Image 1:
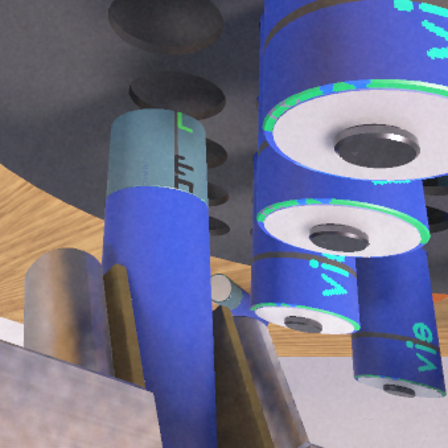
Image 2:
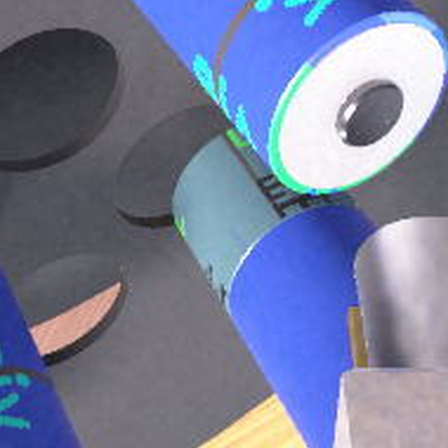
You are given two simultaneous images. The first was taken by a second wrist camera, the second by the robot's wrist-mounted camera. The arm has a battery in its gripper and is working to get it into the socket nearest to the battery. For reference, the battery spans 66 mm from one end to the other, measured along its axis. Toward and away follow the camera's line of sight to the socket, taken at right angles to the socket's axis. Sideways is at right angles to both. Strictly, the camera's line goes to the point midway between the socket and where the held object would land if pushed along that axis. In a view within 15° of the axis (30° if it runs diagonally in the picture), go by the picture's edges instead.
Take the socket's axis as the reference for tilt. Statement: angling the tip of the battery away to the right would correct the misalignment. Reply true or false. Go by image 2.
false
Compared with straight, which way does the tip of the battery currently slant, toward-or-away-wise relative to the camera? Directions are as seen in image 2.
Away from the camera
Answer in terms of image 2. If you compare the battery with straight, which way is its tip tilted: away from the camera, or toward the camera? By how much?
Away from the camera, 5.5 degrees
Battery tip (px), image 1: [157, 130]
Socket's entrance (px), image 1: [176, 97]
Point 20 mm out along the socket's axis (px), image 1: [164, 193]
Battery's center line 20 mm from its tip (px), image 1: [155, 230]
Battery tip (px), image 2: [241, 183]
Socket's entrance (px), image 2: [183, 167]
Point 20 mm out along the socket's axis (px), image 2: [268, 287]
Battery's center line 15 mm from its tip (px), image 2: [302, 269]
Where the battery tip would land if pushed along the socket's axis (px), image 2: [218, 153]
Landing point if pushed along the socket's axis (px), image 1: [160, 105]
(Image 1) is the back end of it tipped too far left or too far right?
right
